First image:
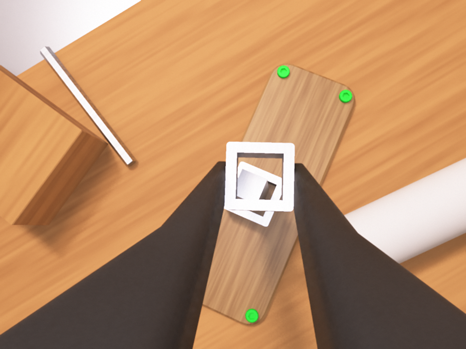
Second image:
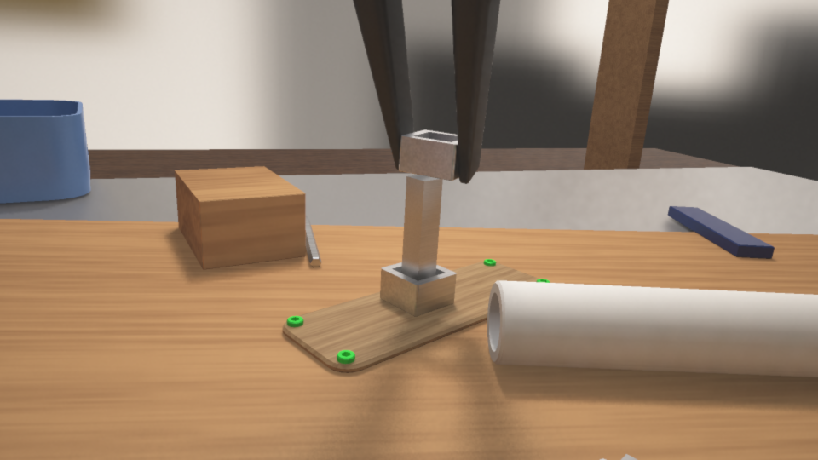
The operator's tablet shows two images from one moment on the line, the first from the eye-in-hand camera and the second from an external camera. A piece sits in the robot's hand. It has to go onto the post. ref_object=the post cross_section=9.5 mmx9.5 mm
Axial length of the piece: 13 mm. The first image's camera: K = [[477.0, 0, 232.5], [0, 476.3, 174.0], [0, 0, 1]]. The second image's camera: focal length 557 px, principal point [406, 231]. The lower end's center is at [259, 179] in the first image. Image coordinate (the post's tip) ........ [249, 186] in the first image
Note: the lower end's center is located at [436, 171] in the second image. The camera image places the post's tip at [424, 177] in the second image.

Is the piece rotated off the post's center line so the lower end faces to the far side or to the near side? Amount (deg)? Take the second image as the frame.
1° to the far side
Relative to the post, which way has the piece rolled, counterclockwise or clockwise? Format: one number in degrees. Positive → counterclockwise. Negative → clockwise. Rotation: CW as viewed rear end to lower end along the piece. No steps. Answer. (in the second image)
22
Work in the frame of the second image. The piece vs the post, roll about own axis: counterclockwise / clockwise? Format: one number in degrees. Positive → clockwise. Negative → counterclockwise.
-22
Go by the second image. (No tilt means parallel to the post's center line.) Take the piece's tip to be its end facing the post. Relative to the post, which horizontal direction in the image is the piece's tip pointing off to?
Left
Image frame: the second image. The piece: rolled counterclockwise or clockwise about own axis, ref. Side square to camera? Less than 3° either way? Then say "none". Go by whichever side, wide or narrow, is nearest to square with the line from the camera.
clockwise
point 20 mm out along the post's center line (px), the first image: [245, 180]
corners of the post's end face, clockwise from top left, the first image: [242, 168], [267, 179], [256, 204], [231, 193]
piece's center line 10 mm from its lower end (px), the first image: [259, 176]
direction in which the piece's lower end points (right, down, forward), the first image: [0.05, 0.10, 0.99]
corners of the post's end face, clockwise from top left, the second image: [406, 176], [425, 173], [442, 178], [424, 181]
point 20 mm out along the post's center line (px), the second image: [428, 122]
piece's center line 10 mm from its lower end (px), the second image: [439, 144]
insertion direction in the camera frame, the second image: [-0.05, 0.95, 0.30]
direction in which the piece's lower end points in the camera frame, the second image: [-0.08, 0.94, 0.32]
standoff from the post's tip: 2.5 mm
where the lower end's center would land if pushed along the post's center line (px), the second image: [435, 177]
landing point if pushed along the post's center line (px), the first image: [259, 180]
